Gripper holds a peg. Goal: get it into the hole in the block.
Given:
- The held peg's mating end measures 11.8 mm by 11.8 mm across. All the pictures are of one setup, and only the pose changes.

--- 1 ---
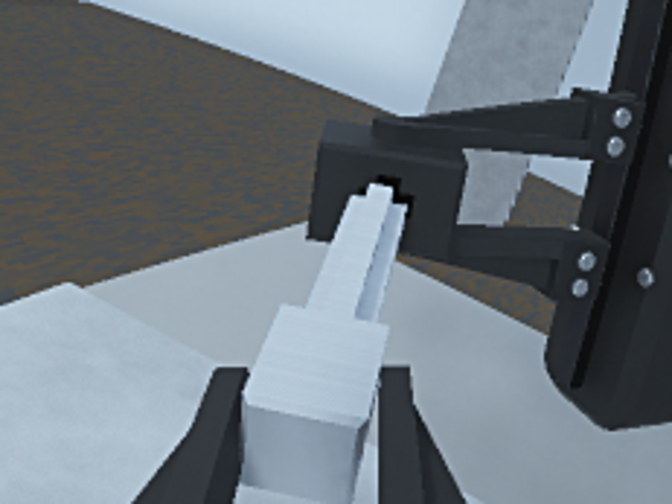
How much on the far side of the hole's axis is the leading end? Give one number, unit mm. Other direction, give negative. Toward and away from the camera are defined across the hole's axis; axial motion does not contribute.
-1.1
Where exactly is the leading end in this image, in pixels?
(377, 210)
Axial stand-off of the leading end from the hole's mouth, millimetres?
10.1 mm

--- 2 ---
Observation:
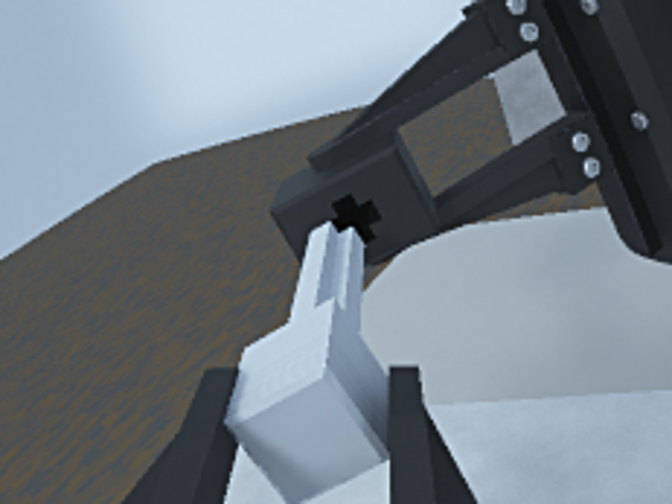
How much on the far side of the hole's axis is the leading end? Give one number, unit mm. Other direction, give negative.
2.0
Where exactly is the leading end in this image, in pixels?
(335, 249)
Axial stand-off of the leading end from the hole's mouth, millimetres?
15.4 mm

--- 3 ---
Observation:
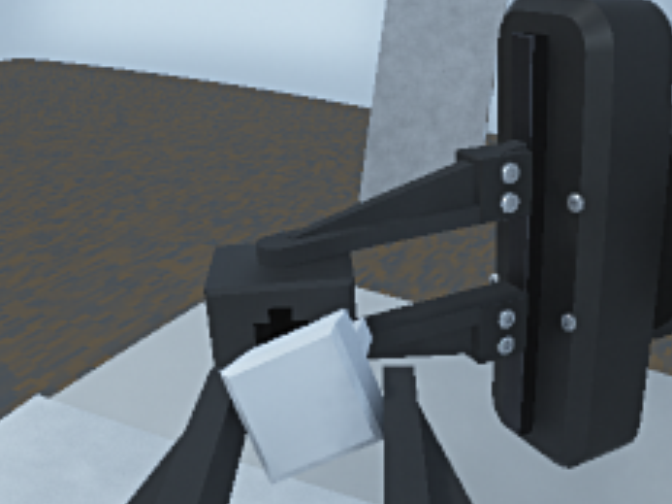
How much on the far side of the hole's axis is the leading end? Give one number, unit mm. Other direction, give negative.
0.5
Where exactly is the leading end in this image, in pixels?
(343, 337)
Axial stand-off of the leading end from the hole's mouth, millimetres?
2.6 mm

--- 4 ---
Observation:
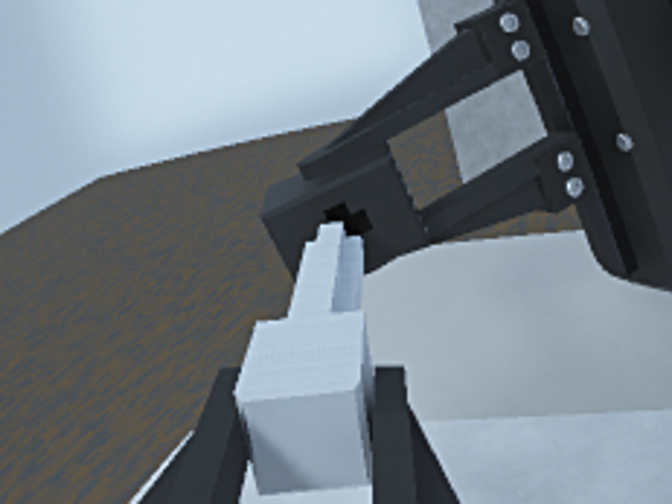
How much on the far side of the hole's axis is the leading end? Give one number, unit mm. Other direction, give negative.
0.3
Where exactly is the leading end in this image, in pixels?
(335, 249)
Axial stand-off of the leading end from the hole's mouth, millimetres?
14.0 mm

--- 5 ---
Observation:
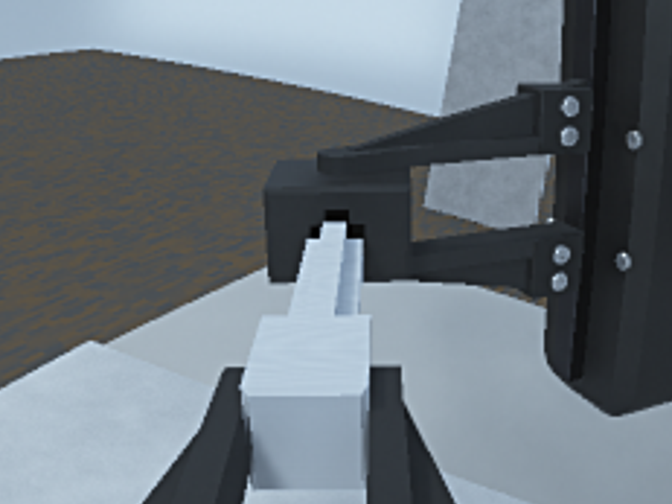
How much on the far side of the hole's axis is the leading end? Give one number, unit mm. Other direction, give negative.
0.0
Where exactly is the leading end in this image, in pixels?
(335, 249)
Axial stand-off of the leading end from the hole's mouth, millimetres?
9.3 mm
